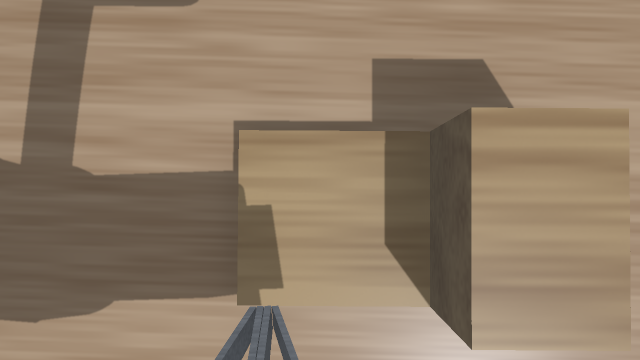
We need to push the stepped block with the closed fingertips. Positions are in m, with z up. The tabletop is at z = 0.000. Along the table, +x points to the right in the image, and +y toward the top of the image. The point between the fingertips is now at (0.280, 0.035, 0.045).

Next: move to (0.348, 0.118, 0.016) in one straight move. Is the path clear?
No

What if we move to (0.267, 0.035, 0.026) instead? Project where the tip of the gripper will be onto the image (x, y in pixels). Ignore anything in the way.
(224, 301)

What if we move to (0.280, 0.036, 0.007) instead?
(277, 287)

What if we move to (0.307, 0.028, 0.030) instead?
(375, 331)

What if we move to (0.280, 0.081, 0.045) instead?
(265, 126)

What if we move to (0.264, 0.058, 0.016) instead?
(222, 214)

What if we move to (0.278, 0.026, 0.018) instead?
(270, 328)
